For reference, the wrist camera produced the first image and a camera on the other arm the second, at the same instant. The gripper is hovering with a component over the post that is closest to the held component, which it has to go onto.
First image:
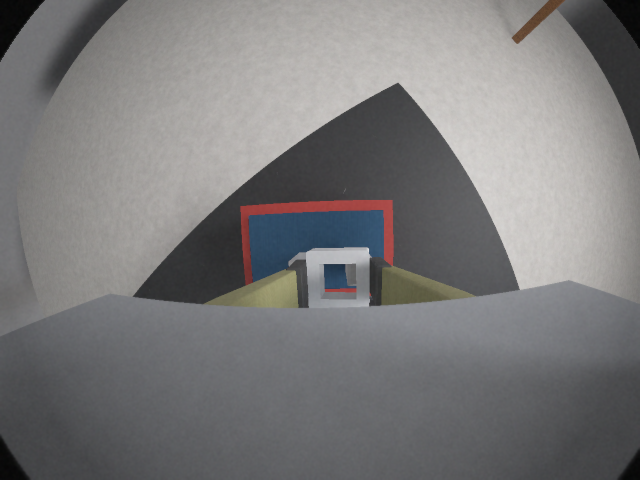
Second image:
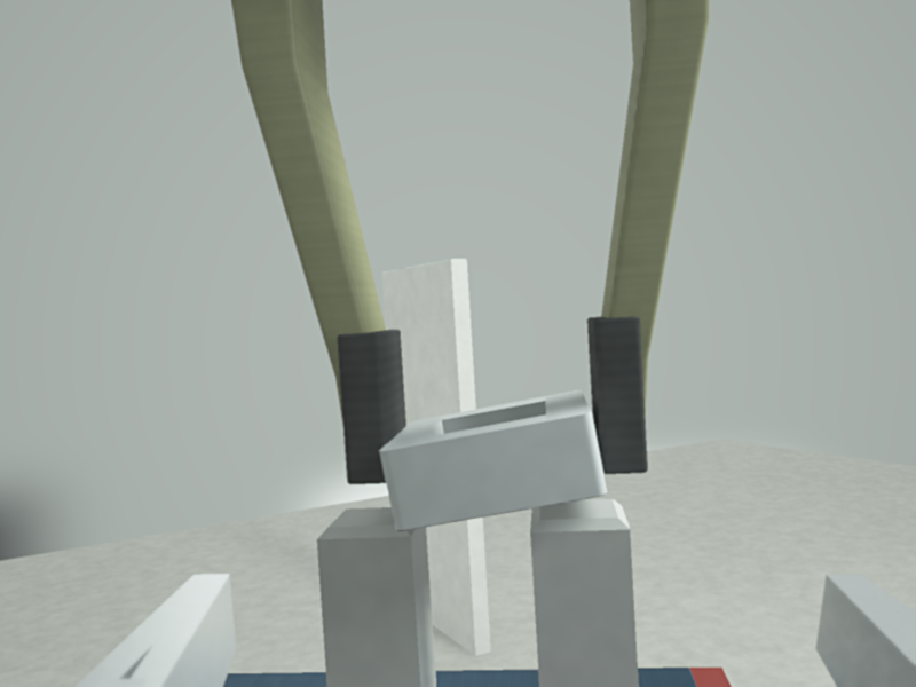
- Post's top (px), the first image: [361, 273]
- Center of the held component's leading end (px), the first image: [340, 276]
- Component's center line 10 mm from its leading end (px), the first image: [338, 279]
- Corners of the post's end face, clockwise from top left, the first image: [350, 263], [371, 262], [371, 283], [350, 284]
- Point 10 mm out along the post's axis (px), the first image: [362, 276]
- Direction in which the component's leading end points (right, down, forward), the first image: [0.19, -0.12, 0.97]
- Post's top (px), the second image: [577, 509]
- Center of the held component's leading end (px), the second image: [504, 490]
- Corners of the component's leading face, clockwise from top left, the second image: [424, 485], [593, 455], [607, 495], [394, 533]
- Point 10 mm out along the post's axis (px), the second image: [574, 462]
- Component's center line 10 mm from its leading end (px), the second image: [495, 444]
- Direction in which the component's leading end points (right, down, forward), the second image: [0.20, 0.98, 0.03]
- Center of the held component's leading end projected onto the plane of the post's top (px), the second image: [505, 512]
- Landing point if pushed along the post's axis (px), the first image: [340, 274]
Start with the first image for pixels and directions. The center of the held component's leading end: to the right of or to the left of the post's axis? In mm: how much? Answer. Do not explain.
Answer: 15.3 mm left
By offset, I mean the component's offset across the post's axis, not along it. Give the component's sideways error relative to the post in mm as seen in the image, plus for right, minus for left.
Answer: -15.3 mm
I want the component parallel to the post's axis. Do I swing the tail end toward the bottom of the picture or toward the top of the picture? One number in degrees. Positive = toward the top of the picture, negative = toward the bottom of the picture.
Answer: +1
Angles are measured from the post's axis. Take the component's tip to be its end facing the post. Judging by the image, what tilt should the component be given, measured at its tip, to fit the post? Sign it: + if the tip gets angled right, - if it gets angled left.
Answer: -8°
